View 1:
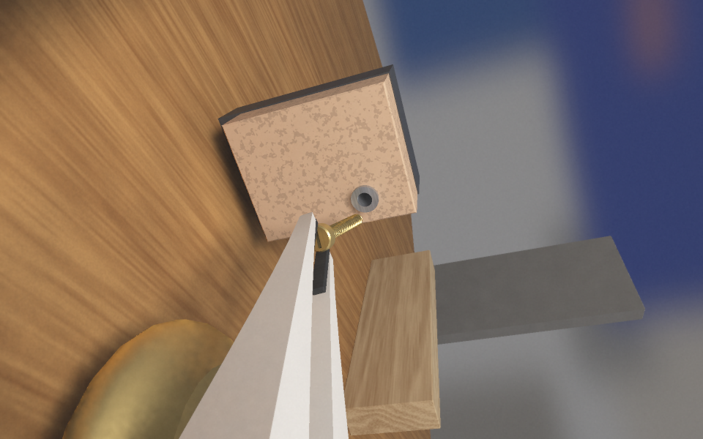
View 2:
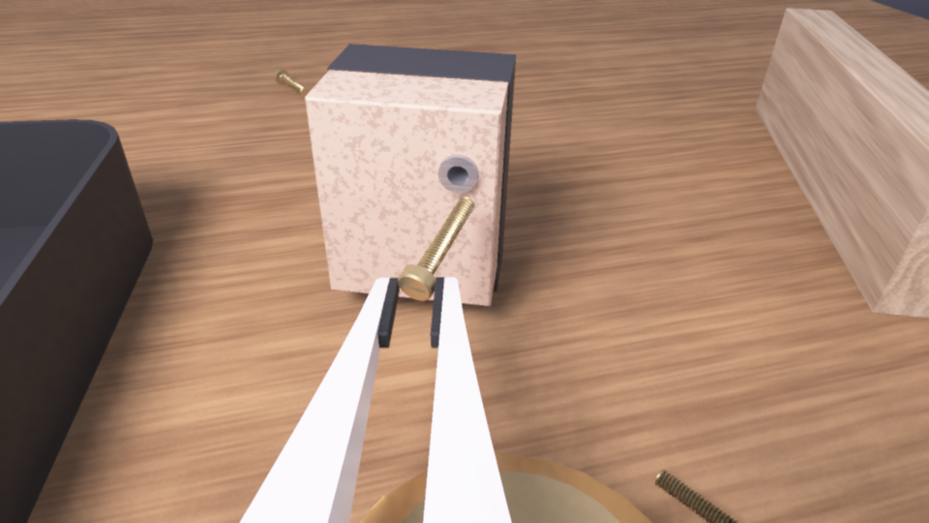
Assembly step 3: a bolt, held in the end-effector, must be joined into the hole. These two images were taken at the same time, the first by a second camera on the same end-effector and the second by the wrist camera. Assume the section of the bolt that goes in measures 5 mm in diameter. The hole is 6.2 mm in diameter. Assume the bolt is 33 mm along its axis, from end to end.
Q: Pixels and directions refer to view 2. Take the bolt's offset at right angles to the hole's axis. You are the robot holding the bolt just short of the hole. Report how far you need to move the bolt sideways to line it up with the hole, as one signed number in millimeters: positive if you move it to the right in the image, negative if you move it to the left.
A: -4.7 mm
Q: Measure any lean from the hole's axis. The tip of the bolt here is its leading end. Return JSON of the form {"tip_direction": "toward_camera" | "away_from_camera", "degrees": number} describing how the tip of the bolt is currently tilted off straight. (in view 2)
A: {"tip_direction": "toward_camera", "degrees": 16.2}
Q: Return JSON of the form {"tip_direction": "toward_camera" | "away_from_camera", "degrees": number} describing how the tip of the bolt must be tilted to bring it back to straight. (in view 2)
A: {"tip_direction": "away_from_camera", "degrees": 16.2}
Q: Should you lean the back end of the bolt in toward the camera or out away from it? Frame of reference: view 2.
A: toward
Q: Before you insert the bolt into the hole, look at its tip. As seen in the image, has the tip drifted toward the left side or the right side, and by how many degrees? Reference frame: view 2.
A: The right side, 12.4 degrees
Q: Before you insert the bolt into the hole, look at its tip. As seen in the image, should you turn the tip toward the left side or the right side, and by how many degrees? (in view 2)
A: The left side, 12.4 degrees
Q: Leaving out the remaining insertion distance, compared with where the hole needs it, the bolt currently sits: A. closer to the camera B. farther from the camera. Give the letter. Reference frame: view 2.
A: B
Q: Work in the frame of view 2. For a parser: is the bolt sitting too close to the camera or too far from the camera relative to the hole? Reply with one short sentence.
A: It is too far from the camera.
